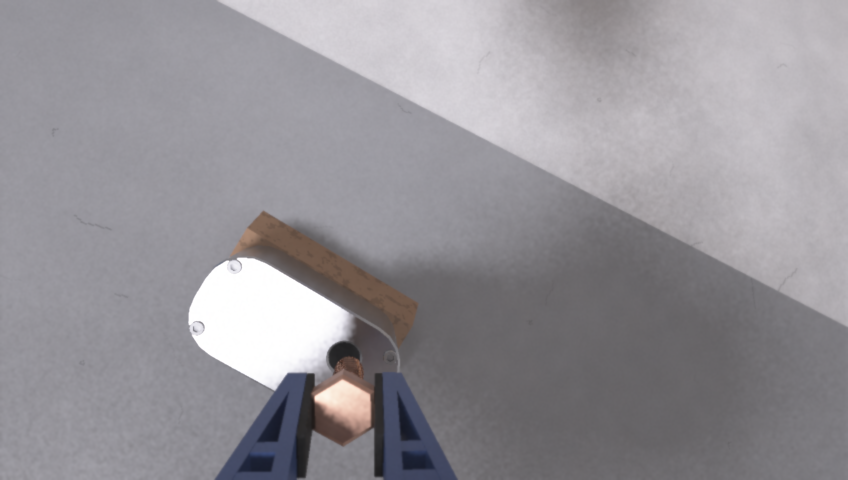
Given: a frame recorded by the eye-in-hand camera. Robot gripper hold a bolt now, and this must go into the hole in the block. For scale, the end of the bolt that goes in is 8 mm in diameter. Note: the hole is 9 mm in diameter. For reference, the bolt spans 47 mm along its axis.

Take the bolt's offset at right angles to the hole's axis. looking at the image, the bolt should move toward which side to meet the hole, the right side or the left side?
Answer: the left side

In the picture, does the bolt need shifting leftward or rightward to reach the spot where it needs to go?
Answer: It needs shifting leftward.

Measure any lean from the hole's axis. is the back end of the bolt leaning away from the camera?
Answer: no

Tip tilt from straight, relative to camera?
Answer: 7° away from the camera.

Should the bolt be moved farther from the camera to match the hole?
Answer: No

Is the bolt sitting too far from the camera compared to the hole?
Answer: Yes

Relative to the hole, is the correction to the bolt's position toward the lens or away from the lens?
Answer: Toward the lens
